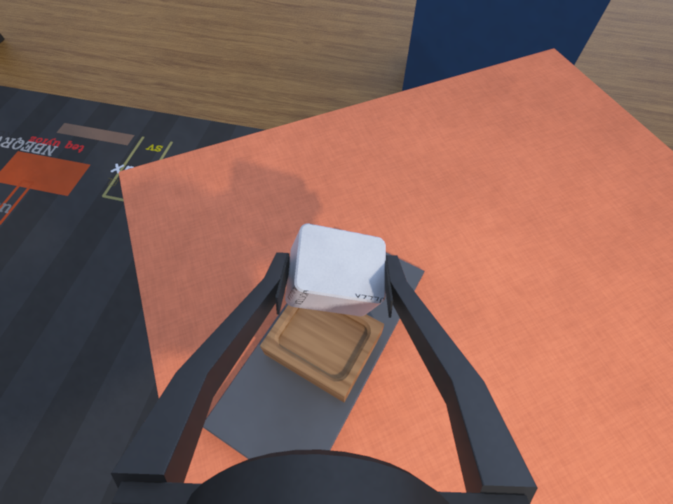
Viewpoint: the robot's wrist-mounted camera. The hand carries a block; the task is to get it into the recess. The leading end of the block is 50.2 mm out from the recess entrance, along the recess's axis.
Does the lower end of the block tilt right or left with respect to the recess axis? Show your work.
Lower end at (328, 280)
20 mm back along its center line: (340, 266)
If it were straight, that would be at (327, 261)
The difference has a component of 11.8 px right
At about 2.07 px/mm, that's 11.8 / 2.07 = 5.7 mm
Its top leans asin(5.7 / 20) = 17° that way, so its lower end points left
Answer: left
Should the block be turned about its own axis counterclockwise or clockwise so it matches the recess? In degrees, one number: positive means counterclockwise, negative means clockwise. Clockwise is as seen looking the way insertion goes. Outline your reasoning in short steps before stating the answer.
Across its lower end, its midline runs from (289, 273) to (366, 286)
Matched to the recess, that would run from (296, 257) to (361, 302)
So it's rolled about 28° counterclockwise
Answer: -28
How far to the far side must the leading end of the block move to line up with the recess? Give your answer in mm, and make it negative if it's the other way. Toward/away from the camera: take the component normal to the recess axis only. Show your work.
Lower end at (328, 280), recess at (322, 334)
Gap along the axis ≈ 50.2 mm
Pushed straight in, it lands at (330, 315)
Its miss has a component of 18.9 px to the far side
Scale that way ≈ 1.52 px/mm
Offset = 18.9 / 1.52 = 12.4 mm
Answer: -12.4
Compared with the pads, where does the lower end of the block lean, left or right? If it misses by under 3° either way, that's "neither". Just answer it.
left
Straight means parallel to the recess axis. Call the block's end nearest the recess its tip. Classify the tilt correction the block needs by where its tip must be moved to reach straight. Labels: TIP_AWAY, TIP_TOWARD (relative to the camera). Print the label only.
TIP_TOWARD
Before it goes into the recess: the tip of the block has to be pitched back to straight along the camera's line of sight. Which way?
Toward the lens
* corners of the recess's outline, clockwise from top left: (307, 292), (371, 327), (340, 381), (273, 342)
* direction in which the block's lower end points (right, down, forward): [-0.29, 0.40, 0.87]
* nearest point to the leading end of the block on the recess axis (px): (319, 302)
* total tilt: 18°
